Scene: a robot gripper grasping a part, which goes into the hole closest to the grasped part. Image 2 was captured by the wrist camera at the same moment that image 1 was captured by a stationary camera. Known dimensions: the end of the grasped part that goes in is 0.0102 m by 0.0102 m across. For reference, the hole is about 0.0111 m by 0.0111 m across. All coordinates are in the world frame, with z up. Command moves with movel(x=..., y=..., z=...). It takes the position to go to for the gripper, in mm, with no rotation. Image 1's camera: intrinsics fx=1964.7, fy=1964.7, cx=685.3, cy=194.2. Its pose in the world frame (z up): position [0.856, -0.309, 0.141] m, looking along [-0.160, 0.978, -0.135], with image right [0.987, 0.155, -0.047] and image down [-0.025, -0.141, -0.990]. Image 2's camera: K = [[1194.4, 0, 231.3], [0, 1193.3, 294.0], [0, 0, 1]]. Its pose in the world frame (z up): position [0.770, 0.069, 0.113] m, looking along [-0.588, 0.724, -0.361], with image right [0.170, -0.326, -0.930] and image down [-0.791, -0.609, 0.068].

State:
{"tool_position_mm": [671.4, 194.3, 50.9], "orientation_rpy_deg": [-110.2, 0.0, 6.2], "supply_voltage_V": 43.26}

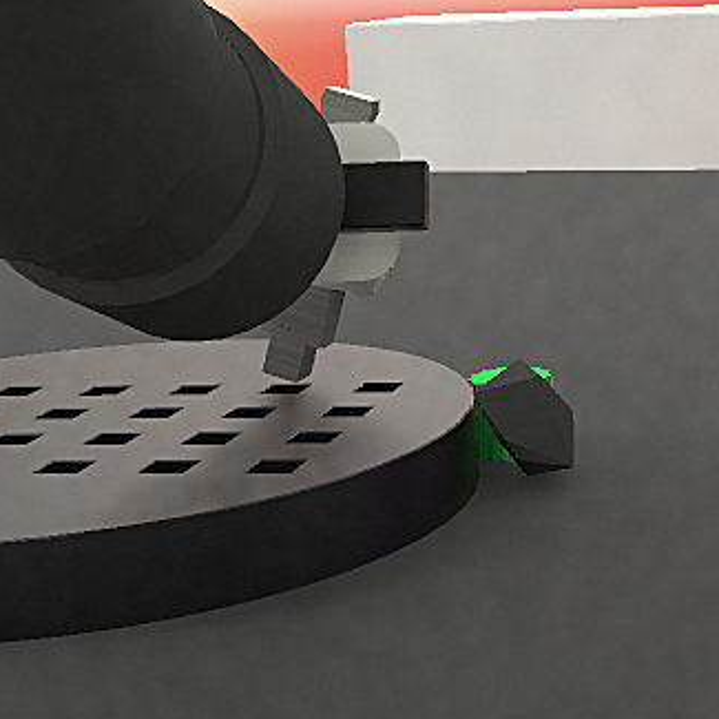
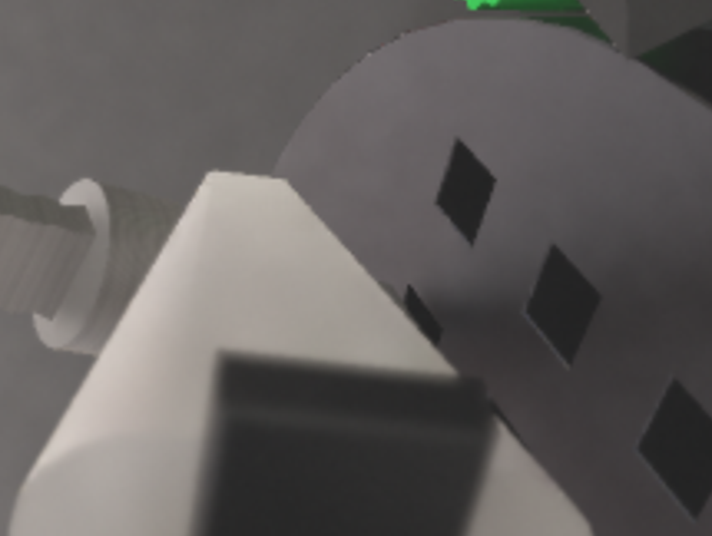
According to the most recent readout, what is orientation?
[-110.2, 0.0, 6.2]
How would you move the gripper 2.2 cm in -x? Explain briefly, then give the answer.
Now at [671.4, 194.3, 50.9]
Move by [-22.0, 0.0, 0.0]
x: 671.4 - 22.0 = 649.4
y: 194.3 + 0.0 = 194.3
z: 50.9 + 0.0 = 50.9
=> movel(x=649.4, y=194.3, z=50.9)
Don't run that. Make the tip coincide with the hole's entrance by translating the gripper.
movel(x=671.4, y=192.7, z=47.2)
